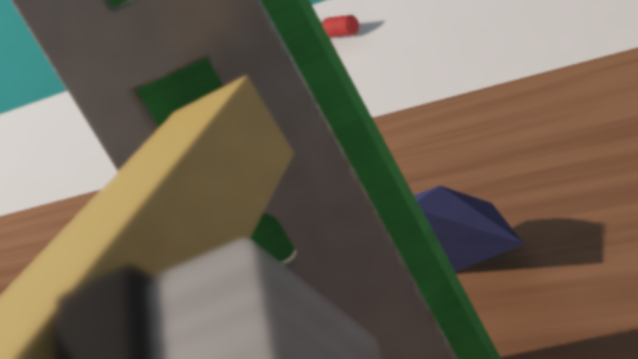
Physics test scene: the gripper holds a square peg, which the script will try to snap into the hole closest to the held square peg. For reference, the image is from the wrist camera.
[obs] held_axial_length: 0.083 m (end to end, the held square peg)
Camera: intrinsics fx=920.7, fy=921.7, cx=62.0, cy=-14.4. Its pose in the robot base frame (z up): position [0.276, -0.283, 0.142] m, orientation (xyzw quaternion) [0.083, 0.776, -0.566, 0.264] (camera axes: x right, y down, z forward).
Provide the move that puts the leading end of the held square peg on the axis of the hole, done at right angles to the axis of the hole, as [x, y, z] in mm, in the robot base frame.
[6.8, 0.0, 0.6]
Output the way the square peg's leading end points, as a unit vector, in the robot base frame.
[-0.15, -0.96, -0.24]
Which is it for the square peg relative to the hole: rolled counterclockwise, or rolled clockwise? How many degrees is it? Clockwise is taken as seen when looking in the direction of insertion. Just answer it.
6 deg counterclockwise
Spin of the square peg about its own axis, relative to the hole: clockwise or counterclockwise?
Counterclockwise
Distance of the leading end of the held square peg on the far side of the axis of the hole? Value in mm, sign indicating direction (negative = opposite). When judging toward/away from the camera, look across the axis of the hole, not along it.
-2.9
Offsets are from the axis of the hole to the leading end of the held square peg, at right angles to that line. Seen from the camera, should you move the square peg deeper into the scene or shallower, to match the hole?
Deeper
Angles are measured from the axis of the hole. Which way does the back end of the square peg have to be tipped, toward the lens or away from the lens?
Away from the lens
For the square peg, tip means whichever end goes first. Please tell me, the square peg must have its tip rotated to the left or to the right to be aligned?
To the left.
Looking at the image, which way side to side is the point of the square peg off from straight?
Right
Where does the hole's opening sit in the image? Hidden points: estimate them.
(189, 110)
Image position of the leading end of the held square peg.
(233, 130)
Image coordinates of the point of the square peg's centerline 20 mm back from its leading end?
(190, 190)
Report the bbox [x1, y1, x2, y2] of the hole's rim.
[132, 58, 246, 159]
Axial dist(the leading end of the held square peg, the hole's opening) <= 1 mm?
No
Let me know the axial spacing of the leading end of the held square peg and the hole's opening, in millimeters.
10.4
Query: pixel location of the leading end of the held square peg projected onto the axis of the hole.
(186, 146)
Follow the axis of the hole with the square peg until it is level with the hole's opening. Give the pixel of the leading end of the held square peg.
(233, 95)
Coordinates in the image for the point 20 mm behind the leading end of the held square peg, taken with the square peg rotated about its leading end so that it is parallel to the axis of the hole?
(234, 218)
